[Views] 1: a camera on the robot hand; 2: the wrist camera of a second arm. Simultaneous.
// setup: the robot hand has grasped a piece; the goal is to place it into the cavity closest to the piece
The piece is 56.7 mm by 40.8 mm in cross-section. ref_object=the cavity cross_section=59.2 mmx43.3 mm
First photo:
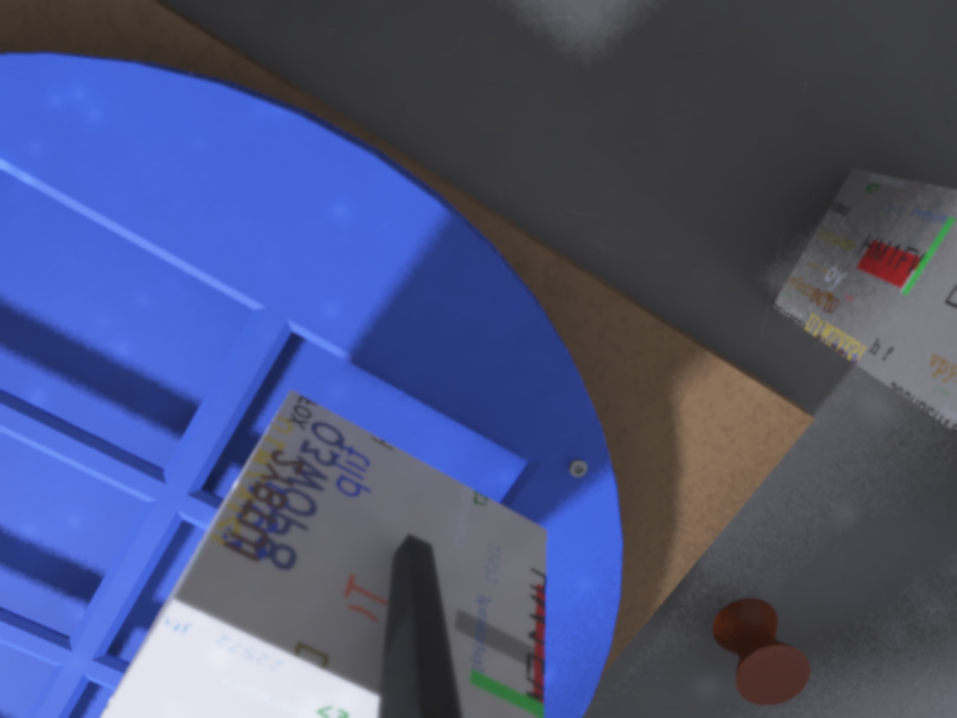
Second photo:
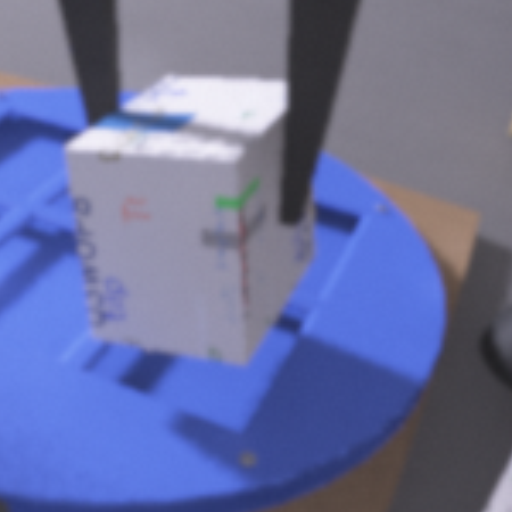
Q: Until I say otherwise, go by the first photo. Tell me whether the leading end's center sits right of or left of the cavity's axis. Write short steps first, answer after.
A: Leading end at (374,527), cavity at (365,478)
Gap along the axis ≈ 16.5 mm
Pushed straight in, it lands at (380,486)
Its miss has a component of 16.3 px right
Scale that way ≈ 4.53 px/mm
Offset = 16.3 / 4.53 = 3.6 mm
=> right
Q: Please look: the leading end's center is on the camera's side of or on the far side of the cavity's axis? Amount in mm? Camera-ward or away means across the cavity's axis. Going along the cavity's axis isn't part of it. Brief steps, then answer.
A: The first photo: leading end at (374,527), cavity at (365,478)
The second photo: leading end at (210,296), cavity at (208,337)
Let g be the gap along the axis, d the offset away from the first photo's camera, and s the offset to the right in the first photo
s ≈ 3.6 mm
In the first photo it looks 9.3 mm out along the axis: 0.48 g + 0.88 d - 0.02 s = 9.3
In the second photo it looks 10.9 mm out along the axis: 0.8 g - 0.05 d - 0.6 s = 10.9
Solving: g = 16.4 mm, d = 1.7 mm
=> far side, 1.7 mm
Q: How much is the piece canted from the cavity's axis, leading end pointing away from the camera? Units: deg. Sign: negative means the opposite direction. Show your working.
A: Leading end at (374,527)
30 mm back along its center line: (337,648)
If it were straight, that would be at (359,624)
The difference has a component of 29.1 px away from the camera
At about 4.91 px/mm, that's 29.1 / 4.91 = 5.9 mm
Its tail end leans asin(5.9 / 30) = 11° that way, so its leading end points towards the camera
=> -11
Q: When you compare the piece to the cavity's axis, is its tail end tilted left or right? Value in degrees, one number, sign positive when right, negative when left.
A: -5
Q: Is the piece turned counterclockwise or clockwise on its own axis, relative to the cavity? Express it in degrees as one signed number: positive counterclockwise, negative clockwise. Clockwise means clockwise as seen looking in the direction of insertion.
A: 0
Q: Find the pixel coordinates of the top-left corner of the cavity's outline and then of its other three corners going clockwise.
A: (291,332), (530,464), (429,605), (198,491)
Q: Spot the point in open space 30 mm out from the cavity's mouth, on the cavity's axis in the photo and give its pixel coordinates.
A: (350,556)
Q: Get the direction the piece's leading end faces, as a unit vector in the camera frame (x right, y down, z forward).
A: [0.09, -0.50, 0.86]
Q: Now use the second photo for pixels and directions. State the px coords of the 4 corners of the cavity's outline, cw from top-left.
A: (180,263), (312,309), (242,430), (88,369)
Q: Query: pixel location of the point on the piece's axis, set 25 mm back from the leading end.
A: (204,208)
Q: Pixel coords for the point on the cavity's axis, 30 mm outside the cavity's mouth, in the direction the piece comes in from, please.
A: (224,246)
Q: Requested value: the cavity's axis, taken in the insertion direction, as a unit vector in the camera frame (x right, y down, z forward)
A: [-0.04, 0.81, 0.59]
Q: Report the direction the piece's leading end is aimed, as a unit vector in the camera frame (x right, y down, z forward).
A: [0.14, 0.87, 0.47]
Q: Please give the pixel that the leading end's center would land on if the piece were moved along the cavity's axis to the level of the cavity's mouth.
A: (201,345)
